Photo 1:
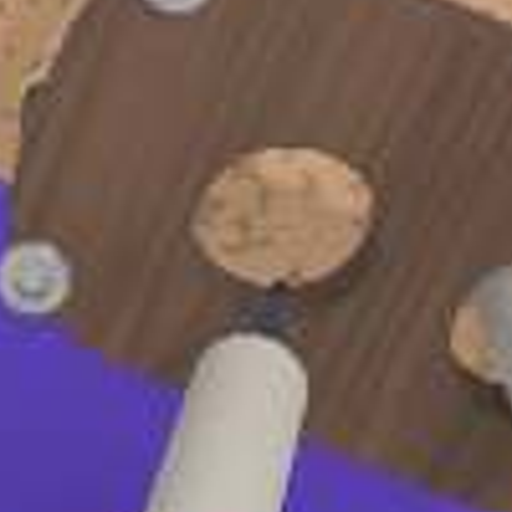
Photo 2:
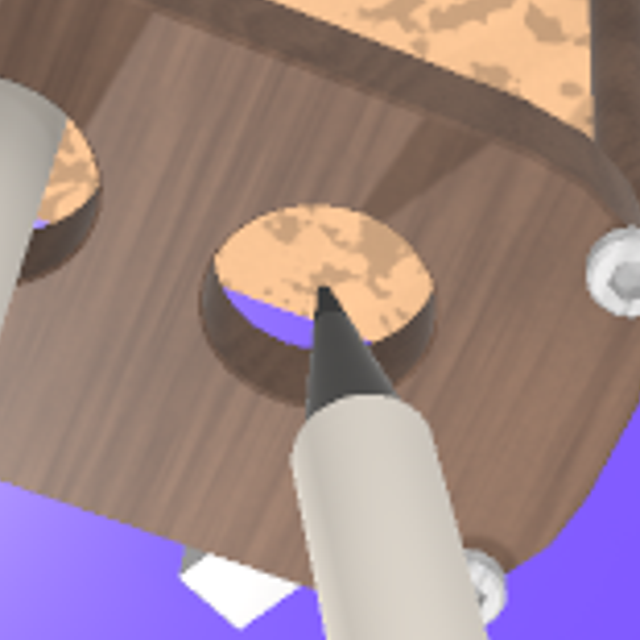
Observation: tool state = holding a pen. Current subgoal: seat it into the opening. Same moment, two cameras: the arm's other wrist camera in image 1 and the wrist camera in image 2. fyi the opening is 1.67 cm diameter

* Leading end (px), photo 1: (280, 283)
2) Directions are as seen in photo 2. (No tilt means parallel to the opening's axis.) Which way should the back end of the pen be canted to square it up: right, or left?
It should be canted left.
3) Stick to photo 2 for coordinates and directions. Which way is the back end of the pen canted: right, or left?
It's canted right.
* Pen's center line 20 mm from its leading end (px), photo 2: (362, 454)
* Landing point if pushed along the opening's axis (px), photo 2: (326, 269)
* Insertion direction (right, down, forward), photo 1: [0.00, -0.30, 0.95]
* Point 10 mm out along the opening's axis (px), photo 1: (296, 284)
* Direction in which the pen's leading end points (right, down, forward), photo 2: [-0.19, -0.49, 0.85]
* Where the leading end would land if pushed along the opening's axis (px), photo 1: (278, 271)
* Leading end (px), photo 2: (323, 289)
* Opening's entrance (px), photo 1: (286, 236)
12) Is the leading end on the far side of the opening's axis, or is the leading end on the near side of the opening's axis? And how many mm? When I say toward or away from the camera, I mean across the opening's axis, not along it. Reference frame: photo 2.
3.4 mm to the near side
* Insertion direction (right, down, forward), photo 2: [0.00, -0.49, 0.87]
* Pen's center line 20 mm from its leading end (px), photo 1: (250, 387)
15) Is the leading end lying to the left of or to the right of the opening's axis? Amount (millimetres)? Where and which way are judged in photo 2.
0.1 mm right
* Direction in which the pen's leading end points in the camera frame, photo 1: [0.19, -0.29, 0.94]
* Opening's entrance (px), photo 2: (319, 309)
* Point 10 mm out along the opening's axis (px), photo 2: (308, 387)
